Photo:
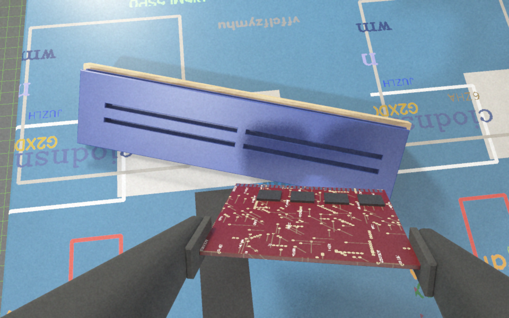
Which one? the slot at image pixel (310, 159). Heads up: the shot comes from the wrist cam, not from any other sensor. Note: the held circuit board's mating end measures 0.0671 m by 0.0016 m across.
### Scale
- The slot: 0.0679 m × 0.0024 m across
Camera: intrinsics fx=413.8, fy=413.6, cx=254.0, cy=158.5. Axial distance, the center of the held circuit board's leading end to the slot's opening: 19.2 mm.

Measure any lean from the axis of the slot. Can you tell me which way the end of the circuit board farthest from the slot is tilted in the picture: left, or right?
Left
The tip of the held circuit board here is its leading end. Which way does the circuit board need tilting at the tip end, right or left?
Left
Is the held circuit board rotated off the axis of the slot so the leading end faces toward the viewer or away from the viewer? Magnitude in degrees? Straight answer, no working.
Away, 0.5 degrees
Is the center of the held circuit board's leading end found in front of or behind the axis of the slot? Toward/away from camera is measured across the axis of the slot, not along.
Behind
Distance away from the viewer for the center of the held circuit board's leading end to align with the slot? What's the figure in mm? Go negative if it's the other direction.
-8
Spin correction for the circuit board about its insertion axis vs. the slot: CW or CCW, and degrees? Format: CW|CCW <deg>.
CW 9.8
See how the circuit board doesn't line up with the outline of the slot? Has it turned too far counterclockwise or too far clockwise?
counterclockwise
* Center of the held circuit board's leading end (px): [308, 187]
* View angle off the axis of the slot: 16.0 degrees
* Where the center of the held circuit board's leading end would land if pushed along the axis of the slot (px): [307, 174]
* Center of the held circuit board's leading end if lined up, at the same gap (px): [311, 170]
